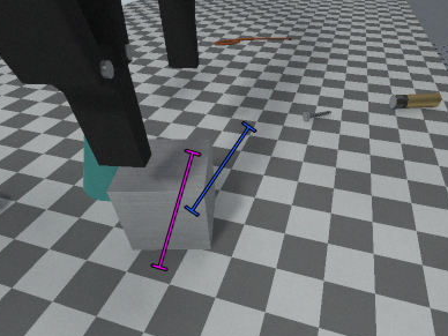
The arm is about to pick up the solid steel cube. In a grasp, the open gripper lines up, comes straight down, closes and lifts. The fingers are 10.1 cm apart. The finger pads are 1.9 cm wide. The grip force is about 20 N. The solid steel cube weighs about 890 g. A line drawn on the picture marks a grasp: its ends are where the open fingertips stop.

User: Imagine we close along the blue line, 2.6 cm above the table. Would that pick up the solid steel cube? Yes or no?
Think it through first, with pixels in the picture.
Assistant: Open fingertips: (191, 210) and (249, 126)
Way in: a finger hits the solid steel cube at (203, 187).
Answer: No
